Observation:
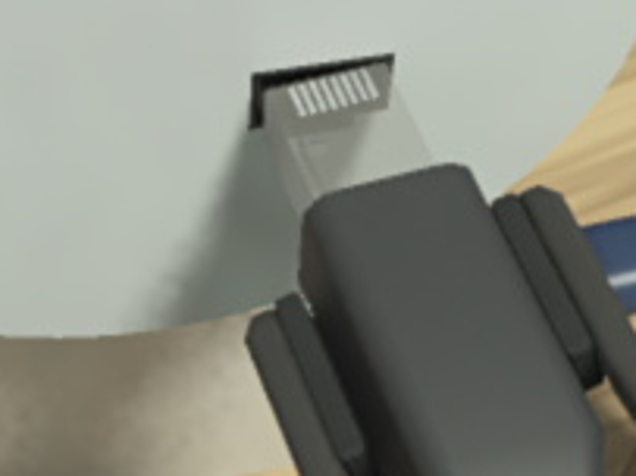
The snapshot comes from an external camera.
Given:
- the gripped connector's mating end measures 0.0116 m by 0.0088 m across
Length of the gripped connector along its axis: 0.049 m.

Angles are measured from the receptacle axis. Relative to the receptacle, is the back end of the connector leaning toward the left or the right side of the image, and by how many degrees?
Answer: Toward the right side, 7 degrees
